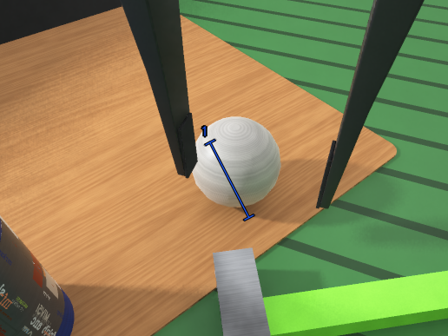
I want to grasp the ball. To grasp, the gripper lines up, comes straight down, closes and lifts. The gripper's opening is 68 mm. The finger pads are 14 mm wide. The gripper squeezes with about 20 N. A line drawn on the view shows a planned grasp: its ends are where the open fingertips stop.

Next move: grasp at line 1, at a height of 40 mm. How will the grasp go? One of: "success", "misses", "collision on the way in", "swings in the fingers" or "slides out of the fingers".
collision on the way in
